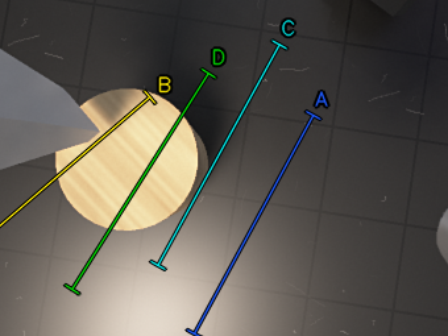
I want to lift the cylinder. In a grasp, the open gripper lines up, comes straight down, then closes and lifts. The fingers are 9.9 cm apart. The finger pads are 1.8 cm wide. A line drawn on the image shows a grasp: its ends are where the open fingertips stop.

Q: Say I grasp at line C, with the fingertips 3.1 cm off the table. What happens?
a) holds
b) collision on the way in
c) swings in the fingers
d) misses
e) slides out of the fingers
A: e
